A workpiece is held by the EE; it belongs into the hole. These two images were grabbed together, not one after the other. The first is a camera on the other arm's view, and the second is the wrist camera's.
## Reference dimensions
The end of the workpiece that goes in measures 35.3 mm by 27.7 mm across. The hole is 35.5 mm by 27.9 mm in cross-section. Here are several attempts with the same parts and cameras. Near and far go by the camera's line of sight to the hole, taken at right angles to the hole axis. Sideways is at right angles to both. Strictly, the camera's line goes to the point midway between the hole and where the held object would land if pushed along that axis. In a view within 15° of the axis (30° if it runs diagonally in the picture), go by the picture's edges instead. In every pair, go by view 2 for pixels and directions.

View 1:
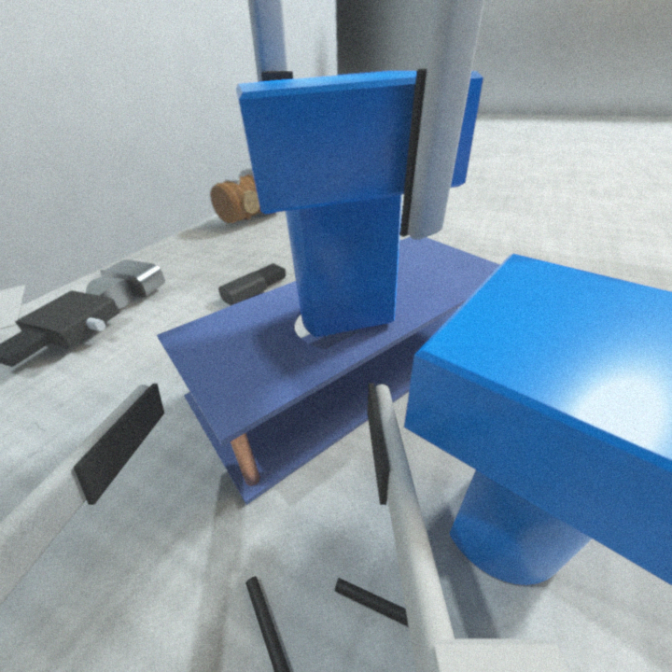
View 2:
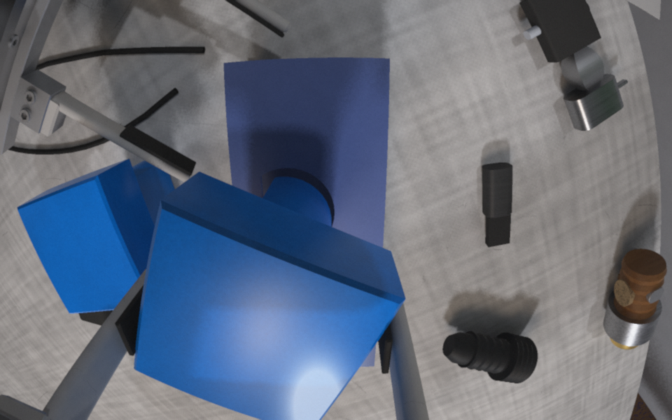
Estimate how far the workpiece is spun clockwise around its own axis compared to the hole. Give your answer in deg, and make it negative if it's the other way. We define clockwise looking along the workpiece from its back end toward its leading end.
24

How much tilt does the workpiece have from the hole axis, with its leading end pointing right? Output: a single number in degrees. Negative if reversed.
0

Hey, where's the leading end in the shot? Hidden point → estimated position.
(286,219)

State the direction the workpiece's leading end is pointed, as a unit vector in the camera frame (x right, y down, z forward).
[-0.01, -0.35, 0.94]

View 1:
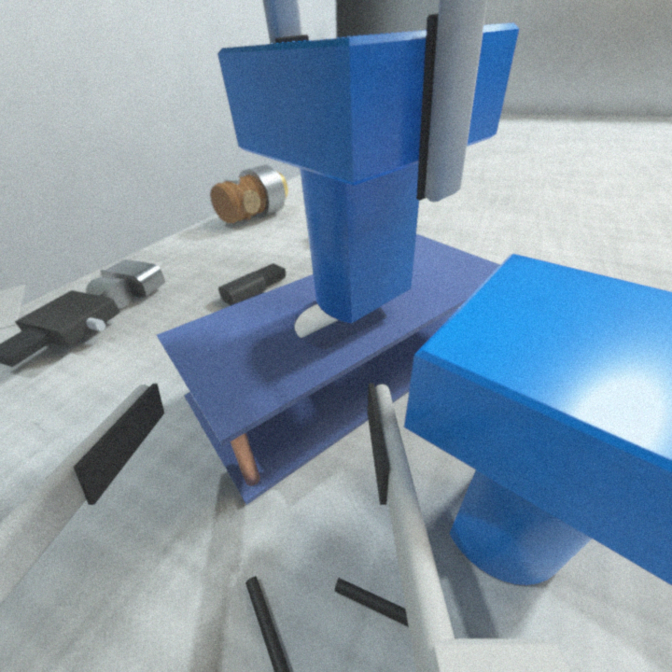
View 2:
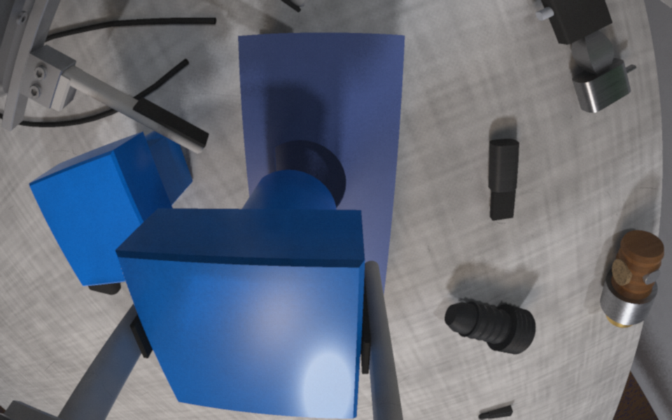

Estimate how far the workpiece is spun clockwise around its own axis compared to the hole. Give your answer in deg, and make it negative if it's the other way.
-1

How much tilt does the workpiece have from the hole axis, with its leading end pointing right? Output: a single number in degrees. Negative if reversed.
2

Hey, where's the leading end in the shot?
(291,212)

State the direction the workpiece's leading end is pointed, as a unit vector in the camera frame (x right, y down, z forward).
[0.02, -0.42, 0.91]

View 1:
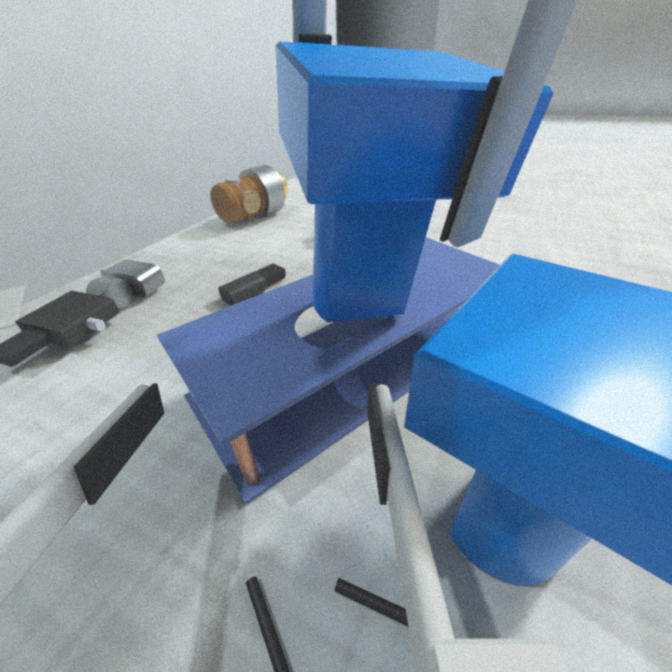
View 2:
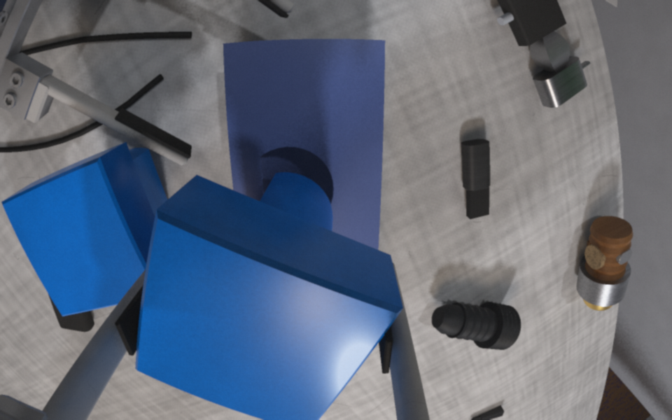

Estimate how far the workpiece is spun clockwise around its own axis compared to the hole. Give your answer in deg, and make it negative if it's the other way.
25

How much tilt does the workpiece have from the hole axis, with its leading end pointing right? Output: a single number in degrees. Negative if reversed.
9

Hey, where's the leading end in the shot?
(287,215)

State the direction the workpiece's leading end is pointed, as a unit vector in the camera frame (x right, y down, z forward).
[0.00, -0.39, 0.92]

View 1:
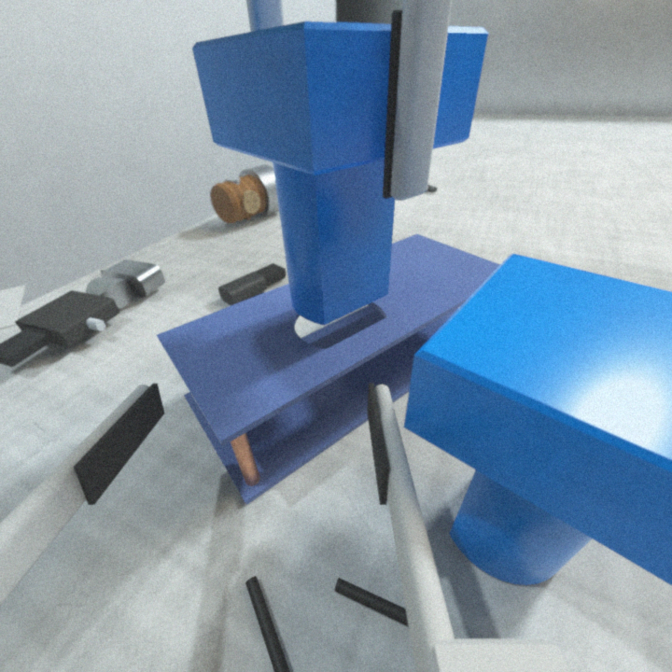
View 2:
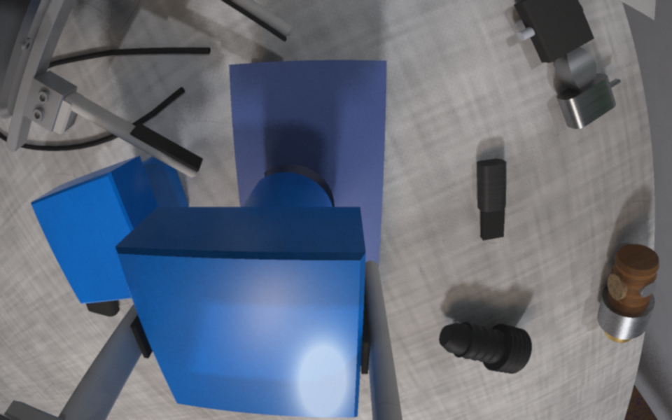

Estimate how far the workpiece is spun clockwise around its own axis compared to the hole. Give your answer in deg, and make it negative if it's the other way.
0

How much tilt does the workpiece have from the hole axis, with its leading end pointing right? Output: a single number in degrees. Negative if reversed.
0

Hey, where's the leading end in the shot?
(288,215)

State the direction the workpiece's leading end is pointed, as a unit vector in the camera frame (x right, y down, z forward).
[0.00, -0.39, 0.92]
